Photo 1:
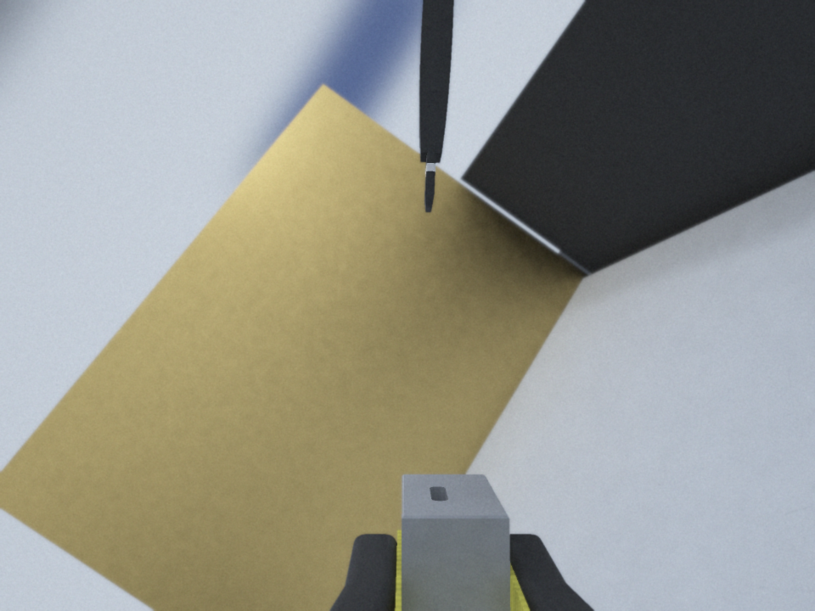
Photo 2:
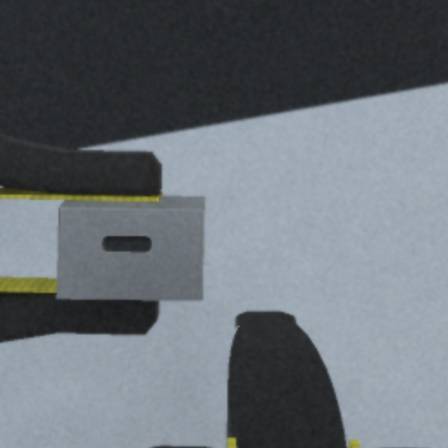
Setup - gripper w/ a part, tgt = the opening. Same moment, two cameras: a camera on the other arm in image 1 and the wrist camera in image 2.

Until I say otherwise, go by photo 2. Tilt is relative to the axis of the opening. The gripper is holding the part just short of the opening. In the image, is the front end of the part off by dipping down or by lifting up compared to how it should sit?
up
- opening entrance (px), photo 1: [438, 493]
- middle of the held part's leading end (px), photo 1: [428, 210]
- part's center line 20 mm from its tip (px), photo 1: [432, 117]
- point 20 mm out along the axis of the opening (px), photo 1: [438, 374]
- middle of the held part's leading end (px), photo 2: [264, 315]
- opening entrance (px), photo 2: [126, 244]
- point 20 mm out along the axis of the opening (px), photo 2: [118, 267]
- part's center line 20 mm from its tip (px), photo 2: [272, 366]
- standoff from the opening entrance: 53 mm
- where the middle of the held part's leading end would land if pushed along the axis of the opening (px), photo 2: [250, 242]
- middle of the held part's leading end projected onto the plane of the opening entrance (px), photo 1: [429, 464]
